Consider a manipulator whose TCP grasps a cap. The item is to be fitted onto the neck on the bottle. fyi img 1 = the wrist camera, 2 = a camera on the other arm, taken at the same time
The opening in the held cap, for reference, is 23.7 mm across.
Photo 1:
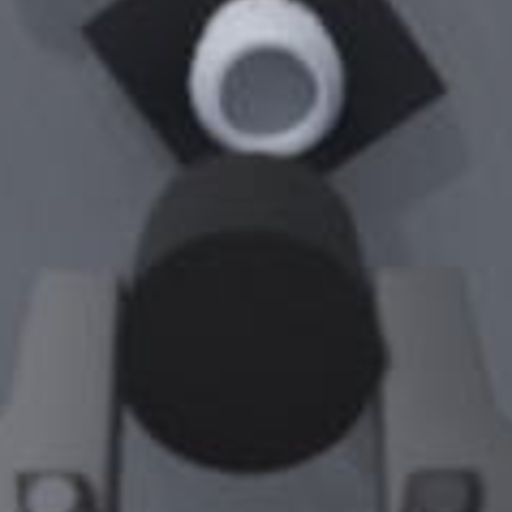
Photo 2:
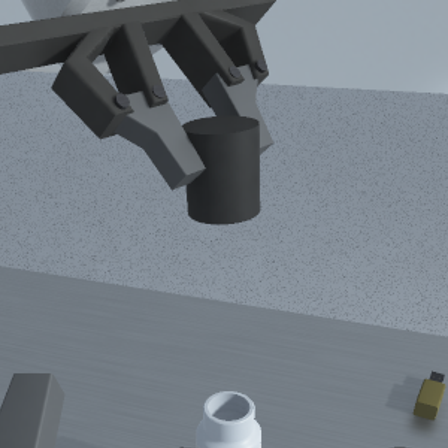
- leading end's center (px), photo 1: [249, 255]
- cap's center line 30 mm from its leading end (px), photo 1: [246, 355]
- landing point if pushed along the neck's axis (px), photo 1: [249, 127]

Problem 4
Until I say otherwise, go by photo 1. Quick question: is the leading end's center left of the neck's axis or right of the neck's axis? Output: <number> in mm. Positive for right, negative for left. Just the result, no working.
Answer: -3.4

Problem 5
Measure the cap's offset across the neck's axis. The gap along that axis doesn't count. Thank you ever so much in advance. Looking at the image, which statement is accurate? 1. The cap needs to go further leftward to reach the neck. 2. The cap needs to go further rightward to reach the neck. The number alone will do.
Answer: 2
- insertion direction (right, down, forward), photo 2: [0.02, 0.80, 0.60]

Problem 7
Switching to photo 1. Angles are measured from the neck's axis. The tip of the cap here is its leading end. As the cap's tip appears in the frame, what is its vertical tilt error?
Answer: Tip tilted up

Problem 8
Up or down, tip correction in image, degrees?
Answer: Down 3°

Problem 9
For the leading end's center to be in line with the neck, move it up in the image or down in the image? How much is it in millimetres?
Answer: up, 6.0 mm

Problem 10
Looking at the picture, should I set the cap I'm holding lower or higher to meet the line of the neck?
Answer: higher
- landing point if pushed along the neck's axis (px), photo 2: [224, 397]
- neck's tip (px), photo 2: [228, 406]
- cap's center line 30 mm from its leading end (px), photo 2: [220, 126]
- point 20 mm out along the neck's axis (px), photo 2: [228, 371]
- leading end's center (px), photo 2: [224, 211]
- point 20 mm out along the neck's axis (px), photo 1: [270, 114]
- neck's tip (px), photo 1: [268, 96]
